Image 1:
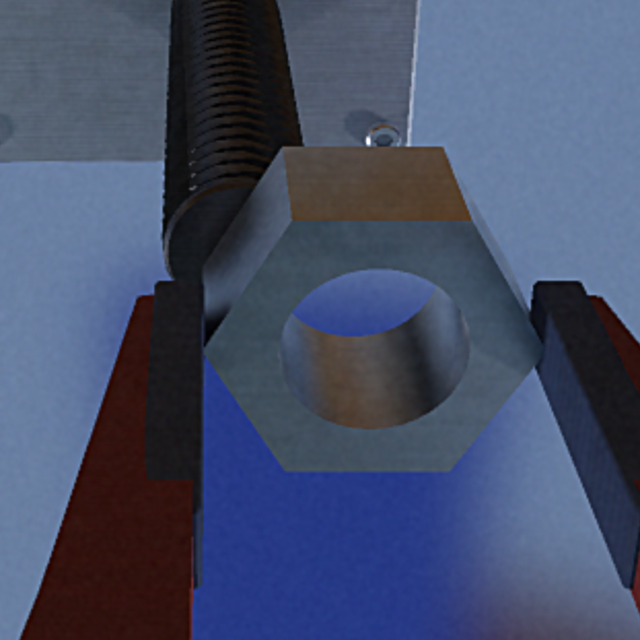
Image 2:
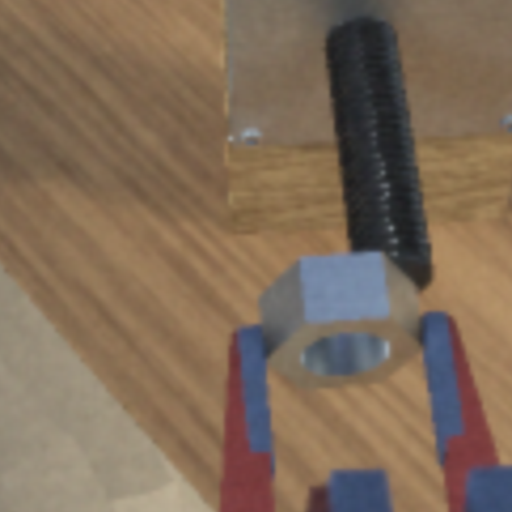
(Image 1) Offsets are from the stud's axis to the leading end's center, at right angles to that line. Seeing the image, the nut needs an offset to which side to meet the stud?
The left
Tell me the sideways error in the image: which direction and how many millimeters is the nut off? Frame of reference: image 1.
Right, 13.5 mm
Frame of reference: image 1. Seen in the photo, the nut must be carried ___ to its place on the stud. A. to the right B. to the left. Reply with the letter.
B
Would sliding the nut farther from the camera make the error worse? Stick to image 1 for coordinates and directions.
Yes
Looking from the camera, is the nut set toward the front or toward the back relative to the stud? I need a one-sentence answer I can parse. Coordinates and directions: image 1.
It is set toward the back.
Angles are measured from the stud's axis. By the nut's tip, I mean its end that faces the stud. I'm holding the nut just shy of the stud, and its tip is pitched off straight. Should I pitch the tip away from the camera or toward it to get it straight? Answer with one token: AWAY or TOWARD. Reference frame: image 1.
TOWARD
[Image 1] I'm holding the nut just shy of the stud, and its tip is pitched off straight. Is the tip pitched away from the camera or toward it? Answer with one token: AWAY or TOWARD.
AWAY
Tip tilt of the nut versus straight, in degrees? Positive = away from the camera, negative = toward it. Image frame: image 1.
+2°
